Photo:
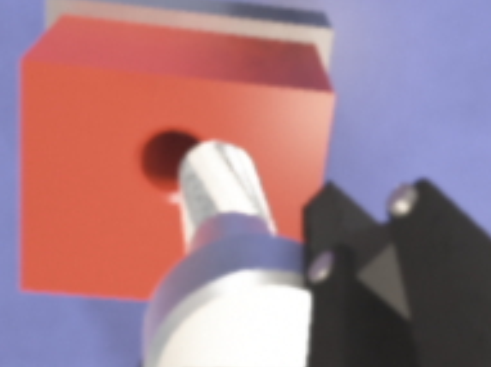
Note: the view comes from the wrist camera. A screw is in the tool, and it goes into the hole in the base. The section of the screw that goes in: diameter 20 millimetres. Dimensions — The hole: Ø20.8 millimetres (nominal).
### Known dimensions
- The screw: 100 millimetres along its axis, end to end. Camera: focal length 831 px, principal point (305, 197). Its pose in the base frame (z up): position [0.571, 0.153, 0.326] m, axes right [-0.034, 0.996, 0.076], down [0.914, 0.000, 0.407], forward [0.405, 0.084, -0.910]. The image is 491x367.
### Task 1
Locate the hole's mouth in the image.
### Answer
(174, 164)
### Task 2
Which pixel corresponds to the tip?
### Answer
(215, 175)
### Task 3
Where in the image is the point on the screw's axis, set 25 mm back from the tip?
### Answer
(223, 209)
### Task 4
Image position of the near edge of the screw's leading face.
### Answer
(219, 143)
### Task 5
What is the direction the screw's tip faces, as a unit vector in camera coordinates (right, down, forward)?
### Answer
[-0.17, -0.36, 0.92]
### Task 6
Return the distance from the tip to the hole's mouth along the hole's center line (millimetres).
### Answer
22.7
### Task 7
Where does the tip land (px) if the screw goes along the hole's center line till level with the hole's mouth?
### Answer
(217, 145)
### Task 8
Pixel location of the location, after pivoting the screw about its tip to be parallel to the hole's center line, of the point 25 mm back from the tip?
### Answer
(213, 214)
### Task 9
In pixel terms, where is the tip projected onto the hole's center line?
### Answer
(168, 195)
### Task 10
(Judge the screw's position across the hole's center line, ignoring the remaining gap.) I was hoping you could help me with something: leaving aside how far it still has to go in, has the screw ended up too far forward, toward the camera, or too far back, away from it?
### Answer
forward
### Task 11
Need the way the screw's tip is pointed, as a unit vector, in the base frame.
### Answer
[0.05, -0.10, -0.99]
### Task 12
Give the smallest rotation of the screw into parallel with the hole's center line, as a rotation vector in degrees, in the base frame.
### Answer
[6, 3, 0]
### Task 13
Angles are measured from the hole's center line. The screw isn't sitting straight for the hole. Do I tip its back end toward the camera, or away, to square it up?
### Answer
Away
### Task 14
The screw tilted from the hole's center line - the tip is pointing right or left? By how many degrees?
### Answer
5° left
